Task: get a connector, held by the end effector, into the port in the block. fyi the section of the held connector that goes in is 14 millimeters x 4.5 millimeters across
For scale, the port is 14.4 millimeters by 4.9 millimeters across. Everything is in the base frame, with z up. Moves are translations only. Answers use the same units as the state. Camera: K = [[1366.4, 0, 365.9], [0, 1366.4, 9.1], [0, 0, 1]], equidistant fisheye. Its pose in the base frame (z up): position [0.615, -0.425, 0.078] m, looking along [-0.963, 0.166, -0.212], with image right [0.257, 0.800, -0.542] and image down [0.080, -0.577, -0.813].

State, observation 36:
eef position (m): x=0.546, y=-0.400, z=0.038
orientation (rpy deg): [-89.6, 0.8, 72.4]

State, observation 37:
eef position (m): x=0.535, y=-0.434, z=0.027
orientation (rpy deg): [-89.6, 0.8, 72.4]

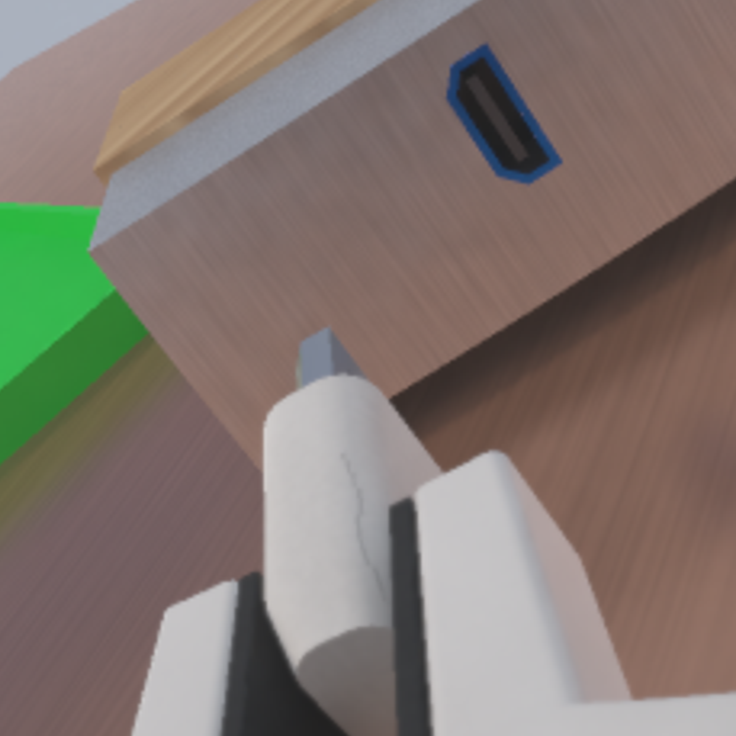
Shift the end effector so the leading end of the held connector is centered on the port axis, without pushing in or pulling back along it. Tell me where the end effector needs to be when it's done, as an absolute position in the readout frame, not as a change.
x=0.540, y=-0.412, z=0.027

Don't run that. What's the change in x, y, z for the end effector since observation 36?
x=-0.011, y=-0.034, z=-0.011
